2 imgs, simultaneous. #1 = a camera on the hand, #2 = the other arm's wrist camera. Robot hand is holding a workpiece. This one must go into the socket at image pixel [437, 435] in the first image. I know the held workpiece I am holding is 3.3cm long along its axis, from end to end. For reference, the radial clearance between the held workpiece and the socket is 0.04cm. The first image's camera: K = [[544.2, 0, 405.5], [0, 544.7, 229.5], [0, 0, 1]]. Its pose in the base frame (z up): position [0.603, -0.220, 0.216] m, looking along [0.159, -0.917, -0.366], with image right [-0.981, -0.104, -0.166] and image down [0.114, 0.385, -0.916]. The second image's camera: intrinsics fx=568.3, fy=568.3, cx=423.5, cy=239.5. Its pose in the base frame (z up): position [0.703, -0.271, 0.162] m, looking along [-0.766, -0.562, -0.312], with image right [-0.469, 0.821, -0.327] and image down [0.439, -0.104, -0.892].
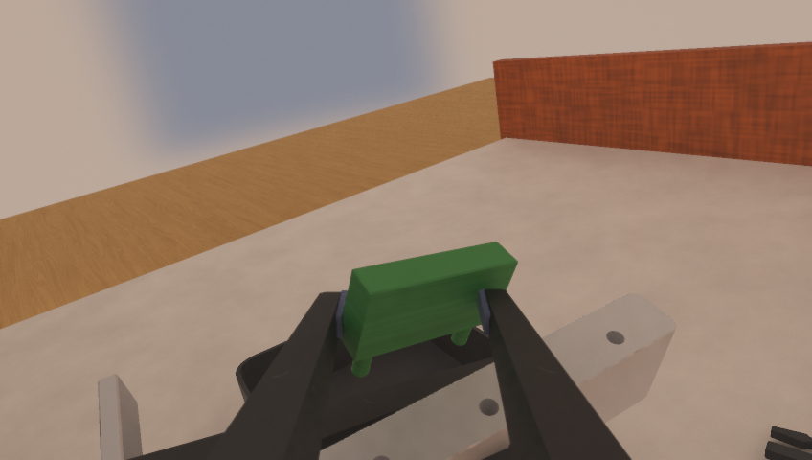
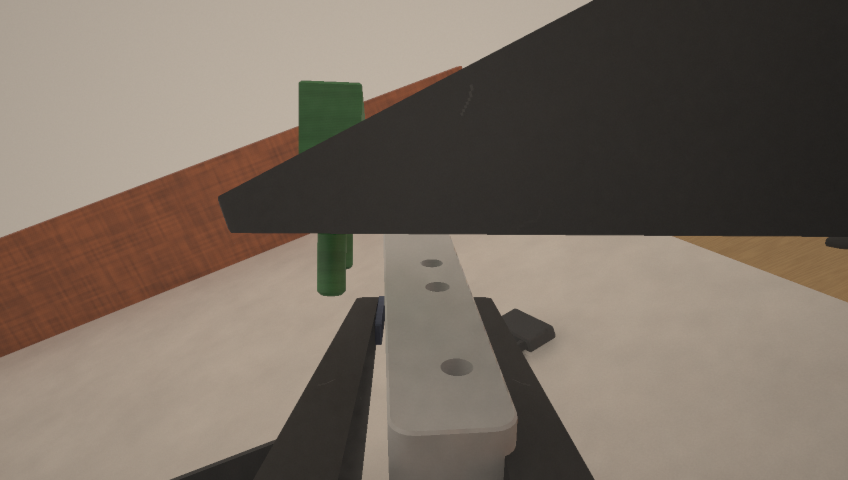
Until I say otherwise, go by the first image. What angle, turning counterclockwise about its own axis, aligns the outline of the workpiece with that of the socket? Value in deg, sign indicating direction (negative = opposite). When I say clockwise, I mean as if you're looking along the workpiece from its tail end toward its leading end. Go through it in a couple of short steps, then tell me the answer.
Across its leading end, its midline runs from (352, 373) to (464, 339)
Matched to the socket, that would run from (351, 373) to (464, 340)
So it's rolled about 1° counterclockwise
Answer: -1

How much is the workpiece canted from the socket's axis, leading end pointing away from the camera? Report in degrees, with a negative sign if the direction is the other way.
-5

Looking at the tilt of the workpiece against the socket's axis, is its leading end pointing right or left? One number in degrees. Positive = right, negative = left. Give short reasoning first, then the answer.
Leading end at (411, 355)
30 mm back along its center line: (437, 273)
If it were straight, that would be at (410, 278)
The difference has a component of 27.9 px right
At about 4.0 px/mm, that's 27.9 / 4.0 = 7.0 mm
Its tail end leans asin(7.0 / 30) = 13° that way, so its leading end points left
Answer: -13

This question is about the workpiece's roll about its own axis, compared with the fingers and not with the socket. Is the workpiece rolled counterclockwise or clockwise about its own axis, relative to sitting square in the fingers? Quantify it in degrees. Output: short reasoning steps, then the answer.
Across its leading end, its midline runs from (352, 373) to (464, 339)
Square in the fingers, that would run from (345, 345) to (476, 365)
So it's rolled about 31° counterclockwise
Answer: Counterclockwise, 31°

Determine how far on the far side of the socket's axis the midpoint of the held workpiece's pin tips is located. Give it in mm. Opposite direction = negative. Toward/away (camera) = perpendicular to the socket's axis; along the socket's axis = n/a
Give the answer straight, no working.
19.8

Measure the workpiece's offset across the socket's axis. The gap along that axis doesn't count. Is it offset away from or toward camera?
Away

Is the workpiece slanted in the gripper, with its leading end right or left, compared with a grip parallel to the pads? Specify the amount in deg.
Left, 14°

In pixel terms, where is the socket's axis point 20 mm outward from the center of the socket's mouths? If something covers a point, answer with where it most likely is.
(438, 389)

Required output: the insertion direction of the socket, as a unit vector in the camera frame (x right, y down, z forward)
[0.02, 0.78, 0.63]

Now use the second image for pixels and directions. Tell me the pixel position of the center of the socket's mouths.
(445, 321)

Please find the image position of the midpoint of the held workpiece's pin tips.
(337, 279)

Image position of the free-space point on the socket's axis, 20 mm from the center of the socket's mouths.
(446, 221)

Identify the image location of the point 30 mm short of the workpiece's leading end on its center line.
(339, 121)

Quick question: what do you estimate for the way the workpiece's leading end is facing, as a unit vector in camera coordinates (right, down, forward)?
[-0.02, 1.00, 0.08]

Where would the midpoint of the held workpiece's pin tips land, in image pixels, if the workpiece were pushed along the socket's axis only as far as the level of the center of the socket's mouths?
(339, 315)

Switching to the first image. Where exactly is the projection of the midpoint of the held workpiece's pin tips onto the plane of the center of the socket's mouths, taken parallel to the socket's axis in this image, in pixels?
(412, 372)
